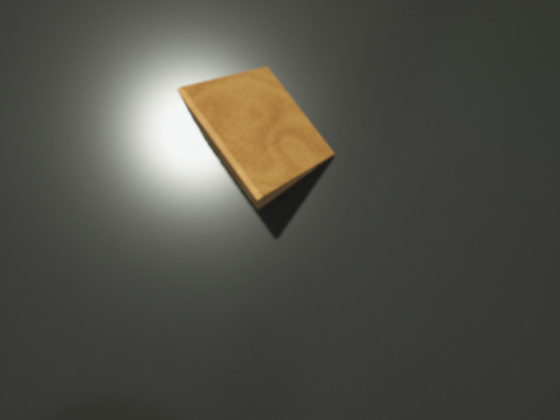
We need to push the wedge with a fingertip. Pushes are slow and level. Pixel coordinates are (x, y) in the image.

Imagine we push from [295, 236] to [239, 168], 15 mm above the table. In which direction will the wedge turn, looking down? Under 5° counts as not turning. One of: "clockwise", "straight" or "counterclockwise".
clockwise
